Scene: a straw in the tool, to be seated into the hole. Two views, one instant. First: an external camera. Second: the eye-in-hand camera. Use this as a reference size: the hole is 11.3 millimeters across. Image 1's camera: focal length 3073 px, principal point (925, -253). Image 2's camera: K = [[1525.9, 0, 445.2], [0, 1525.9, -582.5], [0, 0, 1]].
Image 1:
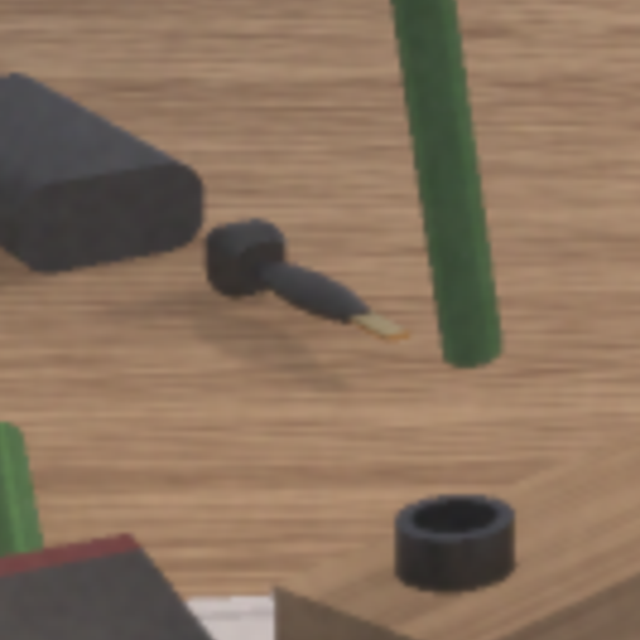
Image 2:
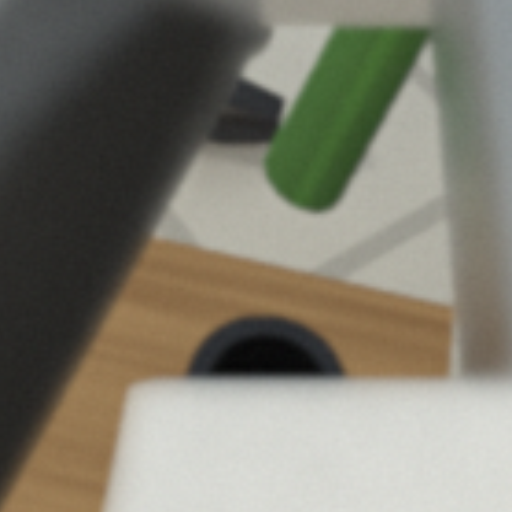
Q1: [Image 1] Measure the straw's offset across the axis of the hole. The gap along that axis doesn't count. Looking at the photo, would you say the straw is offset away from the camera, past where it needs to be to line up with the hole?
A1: No

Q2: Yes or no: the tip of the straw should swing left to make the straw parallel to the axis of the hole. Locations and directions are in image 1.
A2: Yes

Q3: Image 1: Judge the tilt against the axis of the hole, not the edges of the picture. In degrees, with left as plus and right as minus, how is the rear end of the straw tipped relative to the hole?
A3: +6°

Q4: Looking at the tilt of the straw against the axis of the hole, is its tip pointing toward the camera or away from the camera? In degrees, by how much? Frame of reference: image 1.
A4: Away, 13°

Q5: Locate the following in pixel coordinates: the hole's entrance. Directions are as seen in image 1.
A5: (454, 516)

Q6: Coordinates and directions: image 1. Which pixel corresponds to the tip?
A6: (473, 351)

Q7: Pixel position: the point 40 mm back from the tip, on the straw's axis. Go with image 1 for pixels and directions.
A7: (433, 71)

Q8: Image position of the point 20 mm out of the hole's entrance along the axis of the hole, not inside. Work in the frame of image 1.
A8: (451, 366)

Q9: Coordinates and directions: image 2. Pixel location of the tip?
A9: (303, 177)

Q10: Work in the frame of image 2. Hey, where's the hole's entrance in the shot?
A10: (268, 388)

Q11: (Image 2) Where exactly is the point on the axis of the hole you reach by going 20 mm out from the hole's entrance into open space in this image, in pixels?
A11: (306, 224)

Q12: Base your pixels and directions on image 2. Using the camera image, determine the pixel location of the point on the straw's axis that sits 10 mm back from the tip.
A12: (350, 90)

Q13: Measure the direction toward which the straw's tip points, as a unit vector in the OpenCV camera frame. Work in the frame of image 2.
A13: [-0.43, 0.87, 0.22]

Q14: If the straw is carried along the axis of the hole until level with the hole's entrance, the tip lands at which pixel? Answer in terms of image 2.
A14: (261, 358)

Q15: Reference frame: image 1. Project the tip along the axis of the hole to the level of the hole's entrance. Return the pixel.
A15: (476, 518)

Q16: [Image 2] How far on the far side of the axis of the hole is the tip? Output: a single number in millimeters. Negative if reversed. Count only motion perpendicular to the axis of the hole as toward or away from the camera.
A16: 2.7
